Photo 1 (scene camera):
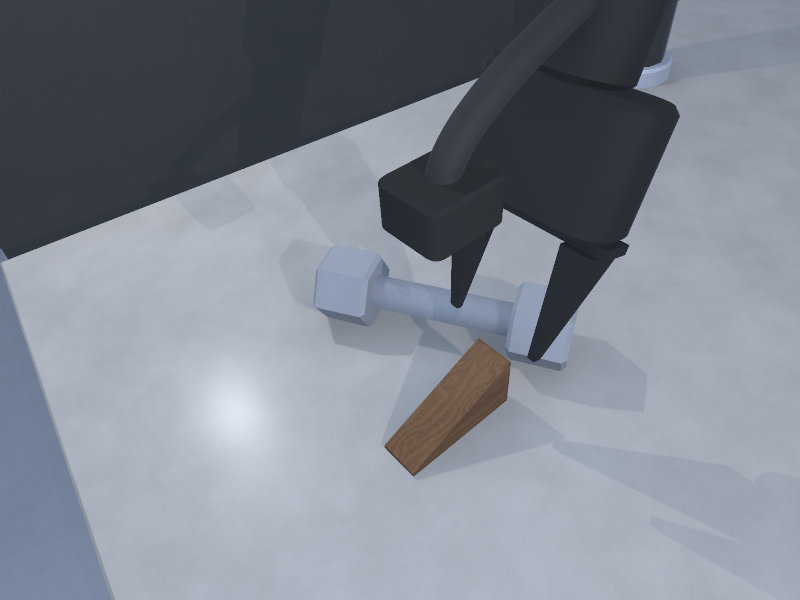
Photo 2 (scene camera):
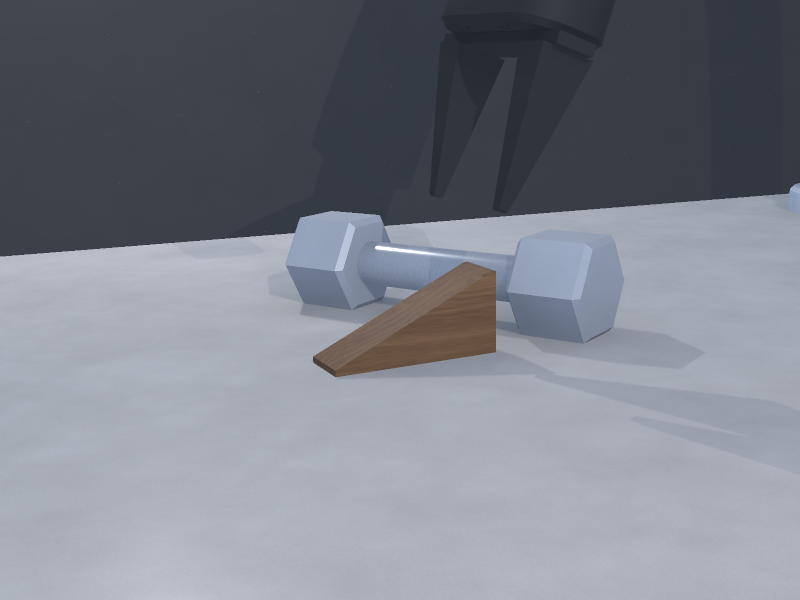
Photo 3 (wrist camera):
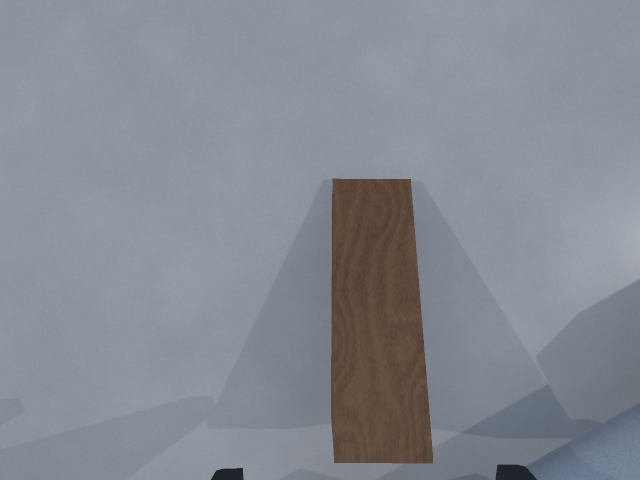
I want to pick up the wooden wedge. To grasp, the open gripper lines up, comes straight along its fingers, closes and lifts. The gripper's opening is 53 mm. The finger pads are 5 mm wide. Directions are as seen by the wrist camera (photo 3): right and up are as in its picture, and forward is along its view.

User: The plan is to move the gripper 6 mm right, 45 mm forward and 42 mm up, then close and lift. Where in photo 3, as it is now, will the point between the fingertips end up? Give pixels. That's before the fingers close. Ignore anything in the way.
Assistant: (374, 263)

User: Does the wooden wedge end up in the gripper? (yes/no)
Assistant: no
